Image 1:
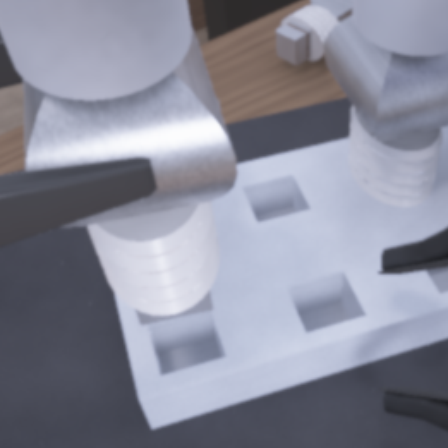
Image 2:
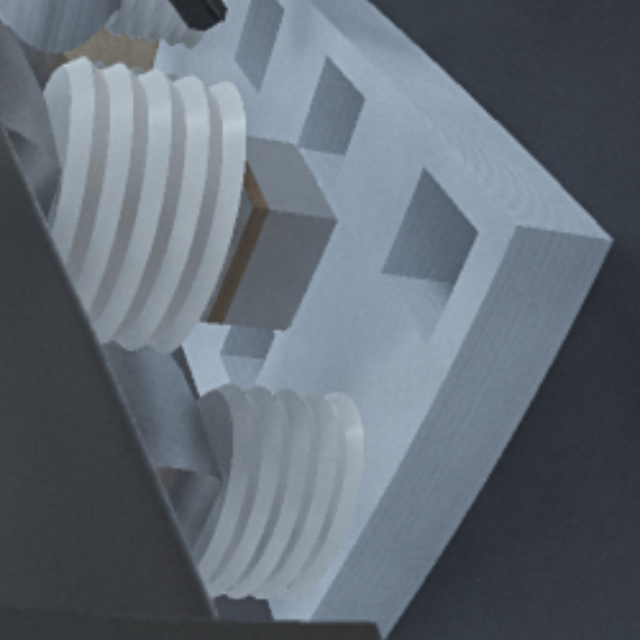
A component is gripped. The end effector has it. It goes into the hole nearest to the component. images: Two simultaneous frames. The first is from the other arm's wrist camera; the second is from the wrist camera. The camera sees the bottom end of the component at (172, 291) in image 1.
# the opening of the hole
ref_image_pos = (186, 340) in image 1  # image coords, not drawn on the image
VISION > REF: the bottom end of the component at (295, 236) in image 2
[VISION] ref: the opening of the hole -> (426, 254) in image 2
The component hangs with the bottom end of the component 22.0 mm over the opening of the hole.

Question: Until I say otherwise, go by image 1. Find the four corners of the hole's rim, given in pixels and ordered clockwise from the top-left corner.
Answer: (147, 324), (209, 307), (226, 356), (160, 375)
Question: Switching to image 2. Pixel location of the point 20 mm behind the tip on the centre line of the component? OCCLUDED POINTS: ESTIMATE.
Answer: (161, 217)
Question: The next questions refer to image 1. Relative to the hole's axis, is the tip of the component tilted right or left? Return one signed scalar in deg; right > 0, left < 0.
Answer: 0.0
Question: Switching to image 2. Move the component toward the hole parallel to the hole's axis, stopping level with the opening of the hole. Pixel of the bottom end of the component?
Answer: (426, 254)
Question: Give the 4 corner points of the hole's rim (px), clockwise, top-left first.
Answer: (424, 166), (478, 232), (426, 346), (380, 273)
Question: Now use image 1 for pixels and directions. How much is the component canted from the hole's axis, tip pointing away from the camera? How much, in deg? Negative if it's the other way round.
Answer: 0.0
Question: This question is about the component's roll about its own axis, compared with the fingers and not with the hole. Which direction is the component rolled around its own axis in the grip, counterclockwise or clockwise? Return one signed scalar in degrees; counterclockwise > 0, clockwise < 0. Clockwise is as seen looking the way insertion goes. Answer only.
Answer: -1.3
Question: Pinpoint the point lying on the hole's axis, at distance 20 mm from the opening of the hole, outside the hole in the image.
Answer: (174, 296)
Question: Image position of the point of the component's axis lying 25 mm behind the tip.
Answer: (153, 222)
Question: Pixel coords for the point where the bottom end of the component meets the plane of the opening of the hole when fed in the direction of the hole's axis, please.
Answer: (185, 340)
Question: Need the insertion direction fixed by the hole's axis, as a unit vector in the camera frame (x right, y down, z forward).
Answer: [0.02, 0.60, 0.80]
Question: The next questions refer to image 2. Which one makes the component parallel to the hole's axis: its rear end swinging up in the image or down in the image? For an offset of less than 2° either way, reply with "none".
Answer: none
